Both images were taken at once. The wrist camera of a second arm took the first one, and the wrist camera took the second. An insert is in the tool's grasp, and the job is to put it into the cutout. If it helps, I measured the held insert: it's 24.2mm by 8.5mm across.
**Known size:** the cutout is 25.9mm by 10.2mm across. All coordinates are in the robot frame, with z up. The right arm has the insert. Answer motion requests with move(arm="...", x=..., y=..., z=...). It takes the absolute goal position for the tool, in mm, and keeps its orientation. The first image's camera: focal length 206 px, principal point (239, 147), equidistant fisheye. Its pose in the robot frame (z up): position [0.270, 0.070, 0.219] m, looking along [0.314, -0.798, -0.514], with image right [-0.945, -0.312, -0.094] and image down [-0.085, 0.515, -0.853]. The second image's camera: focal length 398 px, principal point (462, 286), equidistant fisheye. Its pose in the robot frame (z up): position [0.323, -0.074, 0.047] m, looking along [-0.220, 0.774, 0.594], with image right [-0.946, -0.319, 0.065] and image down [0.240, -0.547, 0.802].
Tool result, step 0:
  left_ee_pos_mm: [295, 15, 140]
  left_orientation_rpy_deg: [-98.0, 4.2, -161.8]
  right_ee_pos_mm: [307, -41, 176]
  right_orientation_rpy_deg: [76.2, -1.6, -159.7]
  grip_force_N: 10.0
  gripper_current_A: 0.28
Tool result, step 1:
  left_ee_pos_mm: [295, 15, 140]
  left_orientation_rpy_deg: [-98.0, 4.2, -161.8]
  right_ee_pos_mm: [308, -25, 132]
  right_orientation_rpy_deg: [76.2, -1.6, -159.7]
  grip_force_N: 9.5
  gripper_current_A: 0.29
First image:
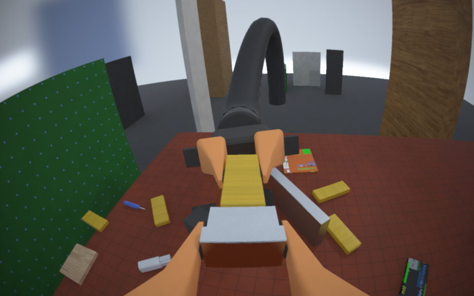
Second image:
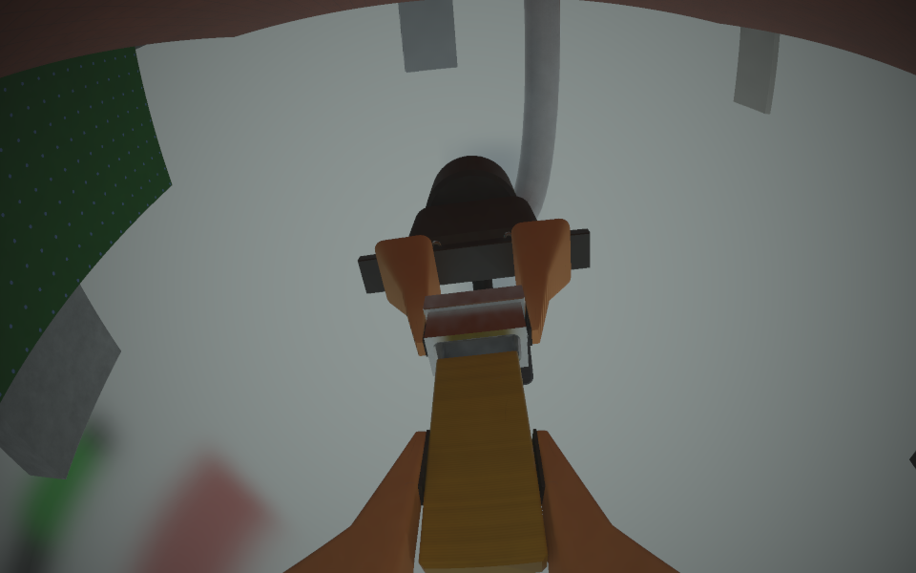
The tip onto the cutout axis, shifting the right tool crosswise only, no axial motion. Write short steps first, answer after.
Now at [308, -25, 132]
Move by [0, 0, 1]
x: 308 + 0 = 308
y: -25 + 0 = -25
z: 132 + 1 = 133
Answer: move(arm="right", x=308, y=-25, z=133)
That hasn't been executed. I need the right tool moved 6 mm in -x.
move(arm="right", x=302, y=-25, z=132)
